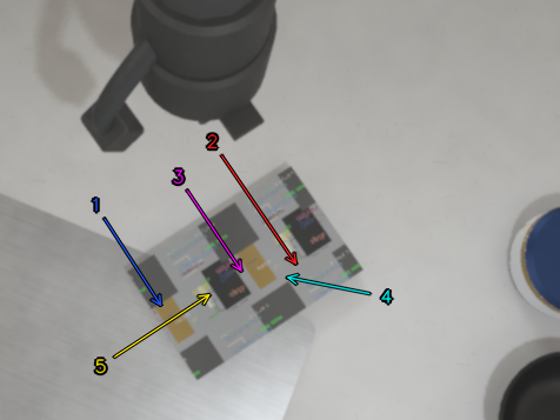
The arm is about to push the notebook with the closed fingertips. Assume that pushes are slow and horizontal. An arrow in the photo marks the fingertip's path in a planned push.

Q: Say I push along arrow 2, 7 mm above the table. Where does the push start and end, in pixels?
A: From (221, 155) to (295, 263)

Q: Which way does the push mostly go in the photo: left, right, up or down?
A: down

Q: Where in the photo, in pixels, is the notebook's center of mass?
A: (244, 271)

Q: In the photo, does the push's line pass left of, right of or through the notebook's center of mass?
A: Right of it

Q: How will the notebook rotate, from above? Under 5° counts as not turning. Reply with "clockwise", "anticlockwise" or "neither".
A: clockwise
